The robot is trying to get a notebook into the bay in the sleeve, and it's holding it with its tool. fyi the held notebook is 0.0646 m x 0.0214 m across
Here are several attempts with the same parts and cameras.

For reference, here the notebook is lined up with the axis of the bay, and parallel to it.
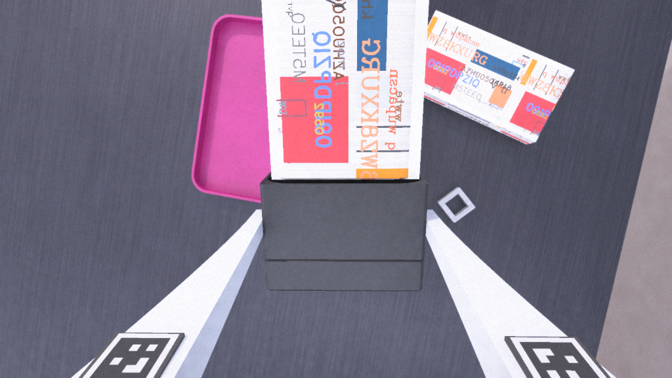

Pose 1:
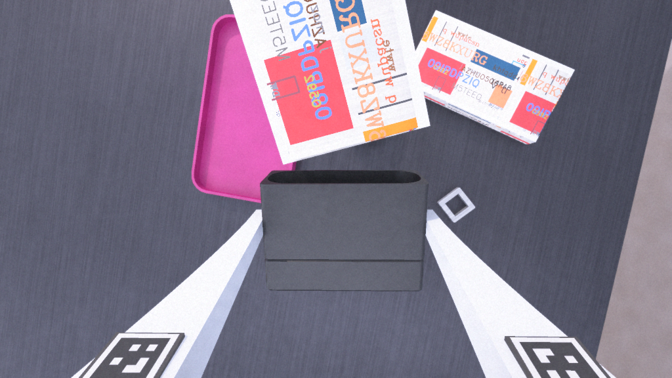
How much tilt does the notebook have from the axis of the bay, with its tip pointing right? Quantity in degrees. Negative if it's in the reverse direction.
15

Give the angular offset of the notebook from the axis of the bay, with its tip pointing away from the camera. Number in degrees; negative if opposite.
2
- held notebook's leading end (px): (353, 142)
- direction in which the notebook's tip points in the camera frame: [0.27, 0.93, 0.27]

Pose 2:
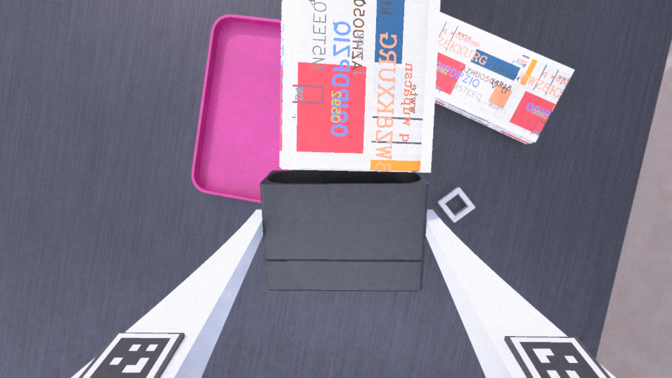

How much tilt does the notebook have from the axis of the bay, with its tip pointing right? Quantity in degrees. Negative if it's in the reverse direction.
-2

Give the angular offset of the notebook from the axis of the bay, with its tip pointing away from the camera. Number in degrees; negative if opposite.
-9
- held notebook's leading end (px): (352, 169)
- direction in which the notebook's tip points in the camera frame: [-0.03, 0.99, 0.10]

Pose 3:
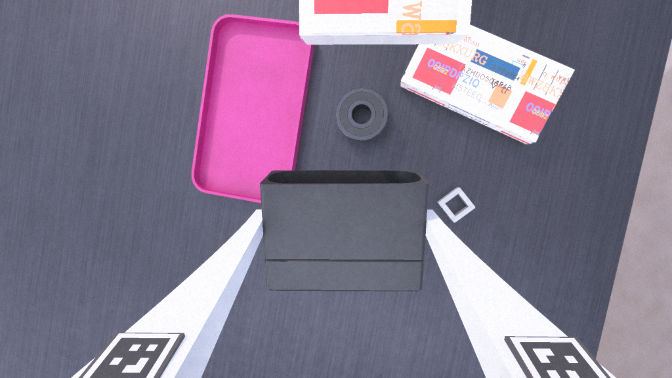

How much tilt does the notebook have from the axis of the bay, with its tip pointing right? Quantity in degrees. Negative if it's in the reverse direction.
-1

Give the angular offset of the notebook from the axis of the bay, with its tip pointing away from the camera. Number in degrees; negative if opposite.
-2
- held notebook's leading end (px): (380, 39)
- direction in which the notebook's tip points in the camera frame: [-0.01, 0.98, 0.22]

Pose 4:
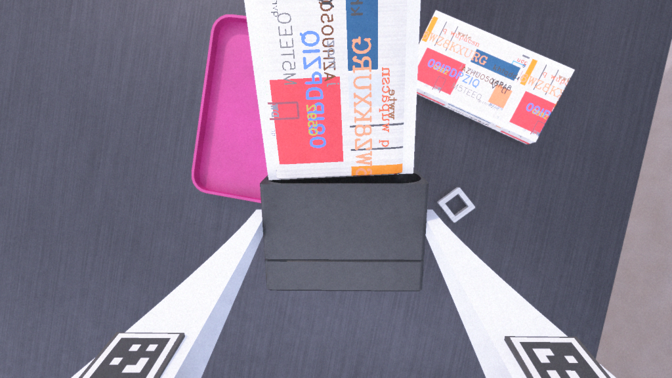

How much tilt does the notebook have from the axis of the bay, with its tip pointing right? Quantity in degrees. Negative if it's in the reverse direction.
2

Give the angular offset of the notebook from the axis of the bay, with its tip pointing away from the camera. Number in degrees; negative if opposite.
9
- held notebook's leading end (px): (339, 169)
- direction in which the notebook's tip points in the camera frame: [0.05, 0.91, 0.40]
